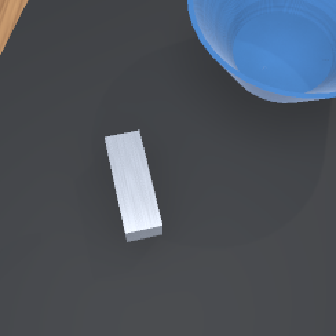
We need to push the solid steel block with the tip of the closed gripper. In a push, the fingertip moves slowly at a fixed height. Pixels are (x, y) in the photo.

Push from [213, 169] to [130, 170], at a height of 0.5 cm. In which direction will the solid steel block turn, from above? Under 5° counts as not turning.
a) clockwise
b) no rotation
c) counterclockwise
c
